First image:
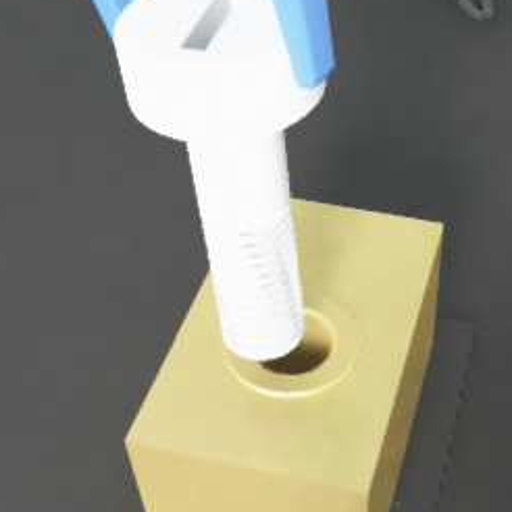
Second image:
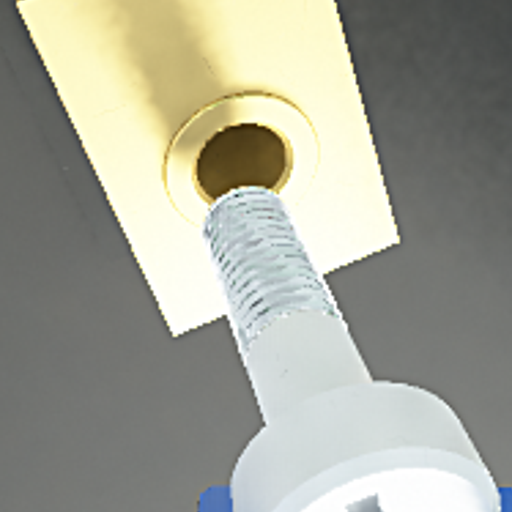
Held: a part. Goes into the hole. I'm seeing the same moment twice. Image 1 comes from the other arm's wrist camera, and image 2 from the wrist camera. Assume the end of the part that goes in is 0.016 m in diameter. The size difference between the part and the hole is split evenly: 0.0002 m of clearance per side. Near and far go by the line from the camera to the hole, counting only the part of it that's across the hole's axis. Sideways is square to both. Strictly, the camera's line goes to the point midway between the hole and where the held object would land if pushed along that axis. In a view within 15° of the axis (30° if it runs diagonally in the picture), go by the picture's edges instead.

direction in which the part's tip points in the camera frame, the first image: [0.03, 0.70, 0.71]
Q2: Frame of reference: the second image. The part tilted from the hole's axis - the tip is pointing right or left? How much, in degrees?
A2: right, 2.1°
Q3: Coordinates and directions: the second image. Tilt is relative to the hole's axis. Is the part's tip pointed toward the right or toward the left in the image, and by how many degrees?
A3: Toward the right, 2.1°
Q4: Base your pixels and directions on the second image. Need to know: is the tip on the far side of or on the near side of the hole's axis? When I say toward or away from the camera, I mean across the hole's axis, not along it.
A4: far side
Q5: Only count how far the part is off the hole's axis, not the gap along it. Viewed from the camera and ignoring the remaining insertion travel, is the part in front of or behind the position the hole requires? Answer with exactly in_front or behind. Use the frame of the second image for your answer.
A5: behind
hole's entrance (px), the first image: (292, 340)
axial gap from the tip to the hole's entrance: 8 mm
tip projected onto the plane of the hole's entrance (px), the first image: (266, 356)
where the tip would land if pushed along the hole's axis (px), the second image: (233, 199)
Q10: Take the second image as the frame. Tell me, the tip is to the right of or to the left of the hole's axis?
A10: left
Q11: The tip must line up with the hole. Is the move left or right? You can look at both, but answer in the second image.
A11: right
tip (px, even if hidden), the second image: (244, 223)
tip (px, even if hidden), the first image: (264, 331)
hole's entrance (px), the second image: (243, 167)
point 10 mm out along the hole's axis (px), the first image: (289, 307)
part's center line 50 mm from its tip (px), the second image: (332, 435)
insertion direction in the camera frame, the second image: [-0.22, -0.52, 0.82]
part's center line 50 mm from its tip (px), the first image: (232, 119)
